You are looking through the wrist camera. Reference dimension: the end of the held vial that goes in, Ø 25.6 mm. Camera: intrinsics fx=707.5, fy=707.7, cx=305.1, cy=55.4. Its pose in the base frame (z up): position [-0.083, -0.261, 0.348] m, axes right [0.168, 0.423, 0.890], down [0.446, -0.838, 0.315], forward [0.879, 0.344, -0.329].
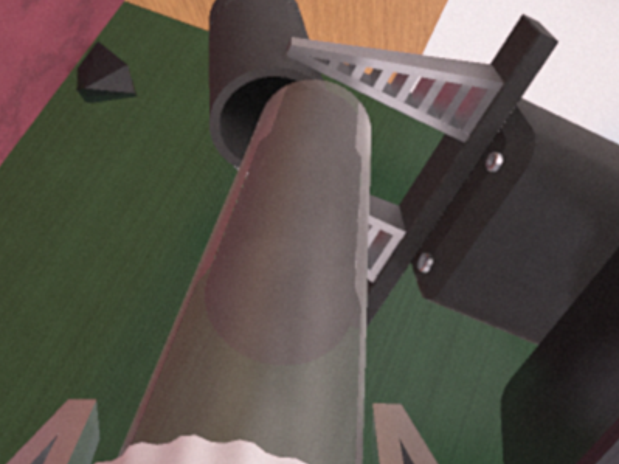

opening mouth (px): (272, 122)
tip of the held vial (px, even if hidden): (315, 130)
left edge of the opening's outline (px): (220, 134)
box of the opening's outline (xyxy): [219, 76, 323, 167]
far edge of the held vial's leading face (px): (322, 175)
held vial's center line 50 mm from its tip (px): (289, 251)
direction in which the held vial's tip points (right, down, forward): [0.10, -0.29, 0.95]
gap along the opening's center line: 14.0 mm
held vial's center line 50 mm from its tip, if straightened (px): (356, 284)
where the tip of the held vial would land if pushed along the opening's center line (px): (307, 101)
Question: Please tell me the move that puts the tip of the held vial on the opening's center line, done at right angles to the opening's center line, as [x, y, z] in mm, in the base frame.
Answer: [2.1, -7.9, -6.6]
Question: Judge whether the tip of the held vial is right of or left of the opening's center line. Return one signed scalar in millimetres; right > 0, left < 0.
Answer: 9.7
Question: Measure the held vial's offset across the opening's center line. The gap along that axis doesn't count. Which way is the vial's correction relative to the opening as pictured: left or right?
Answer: Left
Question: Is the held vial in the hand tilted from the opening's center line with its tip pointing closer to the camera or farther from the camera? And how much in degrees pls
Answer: farther, 10°
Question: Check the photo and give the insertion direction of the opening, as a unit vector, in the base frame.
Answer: [0.58, 0.61, -0.54]
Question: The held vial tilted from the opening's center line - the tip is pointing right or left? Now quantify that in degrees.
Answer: right, 11°
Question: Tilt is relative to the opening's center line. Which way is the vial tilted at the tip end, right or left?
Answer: Right
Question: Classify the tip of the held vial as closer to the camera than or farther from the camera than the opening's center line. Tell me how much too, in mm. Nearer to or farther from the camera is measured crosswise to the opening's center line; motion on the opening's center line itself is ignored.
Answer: closer, 3.8 mm
